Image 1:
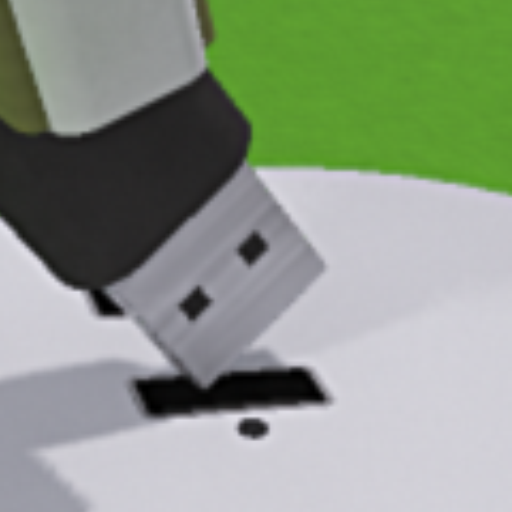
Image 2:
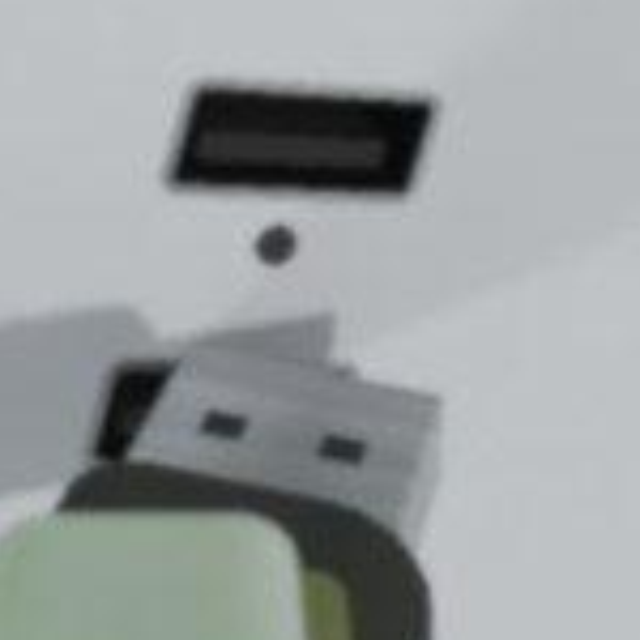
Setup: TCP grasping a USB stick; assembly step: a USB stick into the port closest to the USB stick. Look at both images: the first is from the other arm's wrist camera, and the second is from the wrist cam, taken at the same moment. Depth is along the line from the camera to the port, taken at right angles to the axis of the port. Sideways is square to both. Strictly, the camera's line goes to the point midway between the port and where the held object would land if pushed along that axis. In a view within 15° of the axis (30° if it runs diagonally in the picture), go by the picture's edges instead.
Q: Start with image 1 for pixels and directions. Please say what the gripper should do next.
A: Swing the USB stick's rear end 35 degrees to the right and 18 degrees away from the viewer, pivoting on its tip. Twist it 15 degrees clockwise, as seen from its rear end. Shift the USB stick 1 mm to the left and 4 mm toward the viewer. Then guide it straight in.
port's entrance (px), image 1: x=230, y=391
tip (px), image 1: x=251, y=318
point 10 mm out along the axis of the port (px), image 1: x=241, y=258
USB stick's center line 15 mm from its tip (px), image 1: x=129, y=172
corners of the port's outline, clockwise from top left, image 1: x=131, y=380, x=306, y=367, x=328, y=402, x=149, y=417
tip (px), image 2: x=313, y=410
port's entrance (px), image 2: x=223, y=414
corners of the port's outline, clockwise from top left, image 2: x=115, y=367, x=352, y=369, x=324, y=458, x=89, y=460
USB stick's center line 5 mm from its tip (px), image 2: x=285, y=474
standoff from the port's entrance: 4 mm
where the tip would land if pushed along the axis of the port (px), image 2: x=280, y=358
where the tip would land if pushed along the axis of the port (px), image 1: x=247, y=367

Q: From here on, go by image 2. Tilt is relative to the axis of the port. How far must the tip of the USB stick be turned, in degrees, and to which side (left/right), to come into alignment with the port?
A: 30 degrees, left

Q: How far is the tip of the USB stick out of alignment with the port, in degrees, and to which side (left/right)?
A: 30 degrees, right
